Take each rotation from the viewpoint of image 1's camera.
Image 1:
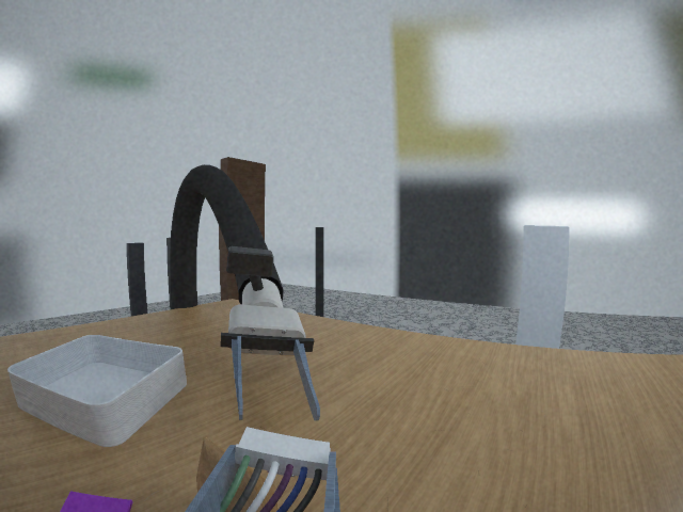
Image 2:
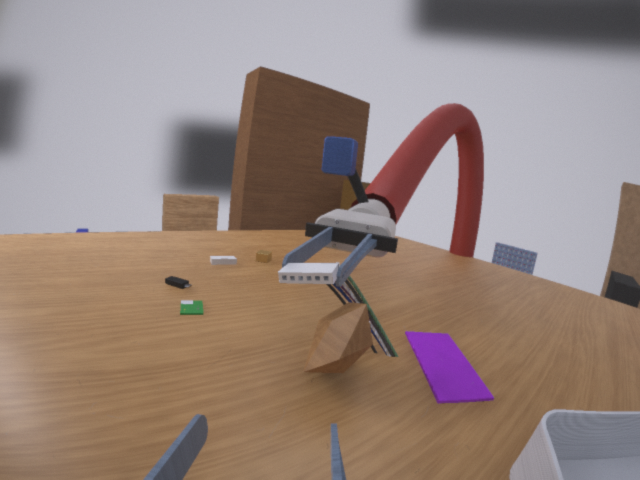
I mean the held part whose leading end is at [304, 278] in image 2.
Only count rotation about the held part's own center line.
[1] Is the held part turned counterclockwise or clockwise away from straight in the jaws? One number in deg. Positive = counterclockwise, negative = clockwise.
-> -11.2
